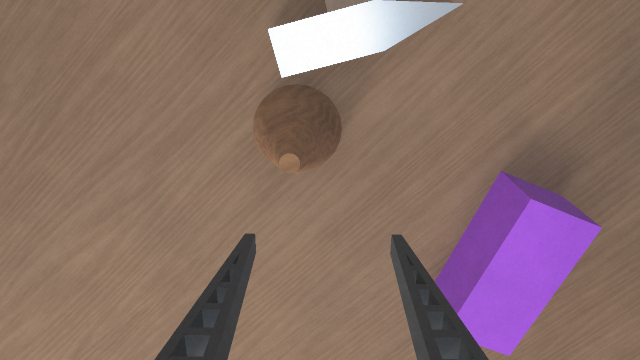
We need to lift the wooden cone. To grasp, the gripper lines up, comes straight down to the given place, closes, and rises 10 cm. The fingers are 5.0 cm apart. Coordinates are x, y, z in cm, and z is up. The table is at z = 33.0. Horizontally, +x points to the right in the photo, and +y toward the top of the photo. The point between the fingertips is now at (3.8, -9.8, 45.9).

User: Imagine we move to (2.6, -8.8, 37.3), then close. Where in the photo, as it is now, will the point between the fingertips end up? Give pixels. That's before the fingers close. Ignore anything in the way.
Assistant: (301, 148)

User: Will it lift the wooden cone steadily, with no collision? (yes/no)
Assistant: yes

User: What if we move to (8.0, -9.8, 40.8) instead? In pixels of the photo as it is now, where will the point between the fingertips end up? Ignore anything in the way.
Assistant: (411, 189)

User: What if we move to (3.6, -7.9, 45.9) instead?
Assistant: (318, 197)

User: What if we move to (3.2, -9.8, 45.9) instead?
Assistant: (307, 243)

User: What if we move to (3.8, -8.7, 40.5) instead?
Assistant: (323, 166)

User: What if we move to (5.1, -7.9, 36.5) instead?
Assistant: (346, 128)

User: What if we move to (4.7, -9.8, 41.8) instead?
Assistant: (343, 198)

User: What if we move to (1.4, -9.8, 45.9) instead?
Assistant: (259, 243)

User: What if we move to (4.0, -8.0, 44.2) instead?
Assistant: (328, 182)
